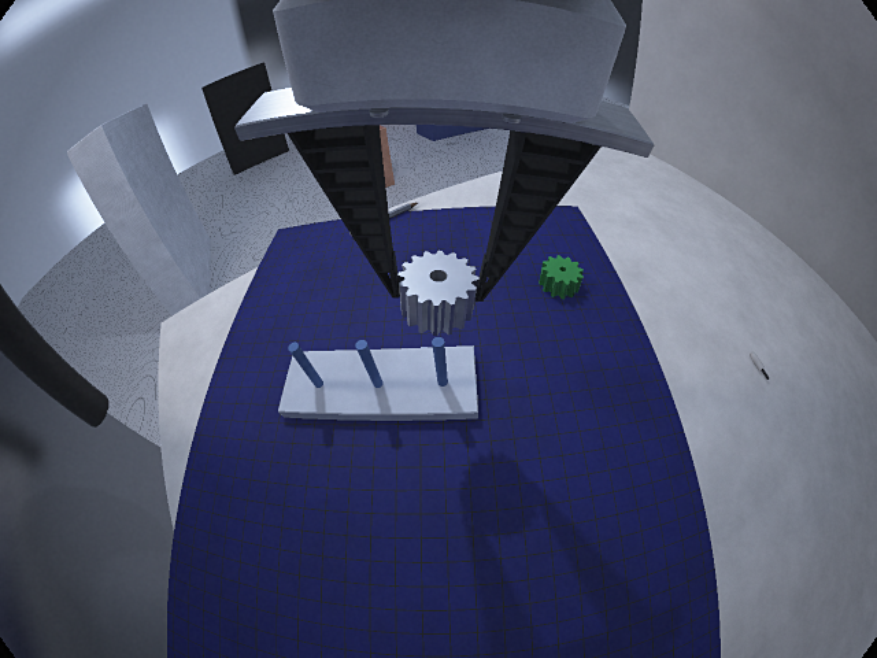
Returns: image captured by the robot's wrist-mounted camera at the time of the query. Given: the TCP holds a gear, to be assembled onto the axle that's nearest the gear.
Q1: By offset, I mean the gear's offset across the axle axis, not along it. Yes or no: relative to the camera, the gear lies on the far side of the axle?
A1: No
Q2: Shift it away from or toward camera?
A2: Away
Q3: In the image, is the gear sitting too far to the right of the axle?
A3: Yes
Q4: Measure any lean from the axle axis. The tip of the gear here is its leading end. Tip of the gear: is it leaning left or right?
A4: Left.
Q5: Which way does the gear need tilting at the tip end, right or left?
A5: Right
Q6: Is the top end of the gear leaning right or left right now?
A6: Right
